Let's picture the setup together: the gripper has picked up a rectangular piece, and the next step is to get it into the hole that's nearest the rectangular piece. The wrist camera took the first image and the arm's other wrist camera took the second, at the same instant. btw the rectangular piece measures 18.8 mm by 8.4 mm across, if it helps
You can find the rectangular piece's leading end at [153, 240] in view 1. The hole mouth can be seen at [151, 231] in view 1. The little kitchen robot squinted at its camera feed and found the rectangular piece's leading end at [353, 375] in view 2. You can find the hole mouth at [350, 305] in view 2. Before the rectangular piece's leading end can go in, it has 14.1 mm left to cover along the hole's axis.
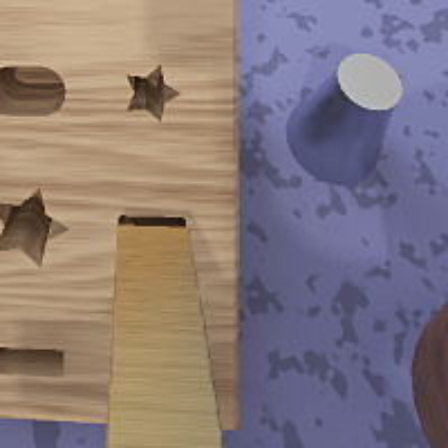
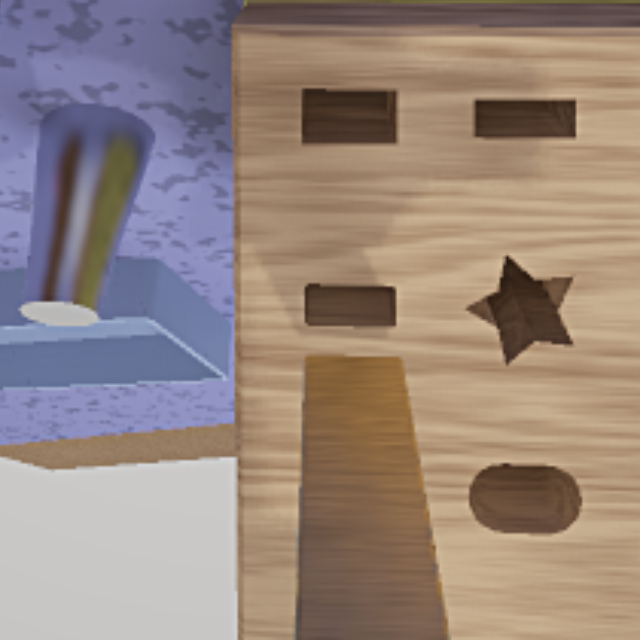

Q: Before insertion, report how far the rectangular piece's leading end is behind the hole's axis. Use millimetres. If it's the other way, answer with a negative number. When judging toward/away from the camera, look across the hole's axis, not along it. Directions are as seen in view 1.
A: -6

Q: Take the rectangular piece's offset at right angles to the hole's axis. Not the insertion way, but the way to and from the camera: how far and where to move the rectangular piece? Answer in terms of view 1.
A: 6 mm farther from the camera

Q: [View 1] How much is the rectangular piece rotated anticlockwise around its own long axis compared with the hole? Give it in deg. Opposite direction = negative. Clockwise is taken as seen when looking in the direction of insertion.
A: 0

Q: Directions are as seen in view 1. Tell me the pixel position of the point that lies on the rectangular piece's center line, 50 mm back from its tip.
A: [162, 413]

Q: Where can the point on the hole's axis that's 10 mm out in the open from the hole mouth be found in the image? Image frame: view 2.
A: [351, 332]

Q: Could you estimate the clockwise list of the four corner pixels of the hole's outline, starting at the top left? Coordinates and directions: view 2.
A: [303, 283], [396, 285], [396, 327], [304, 325]

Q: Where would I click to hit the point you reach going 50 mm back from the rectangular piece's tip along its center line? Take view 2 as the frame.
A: [369, 616]

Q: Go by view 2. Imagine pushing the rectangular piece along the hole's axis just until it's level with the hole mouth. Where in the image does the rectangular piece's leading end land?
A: [351, 333]

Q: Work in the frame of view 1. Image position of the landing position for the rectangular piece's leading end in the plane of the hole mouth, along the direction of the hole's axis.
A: [151, 211]

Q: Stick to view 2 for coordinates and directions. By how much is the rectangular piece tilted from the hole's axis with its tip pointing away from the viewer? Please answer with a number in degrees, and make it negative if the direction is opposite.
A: 0
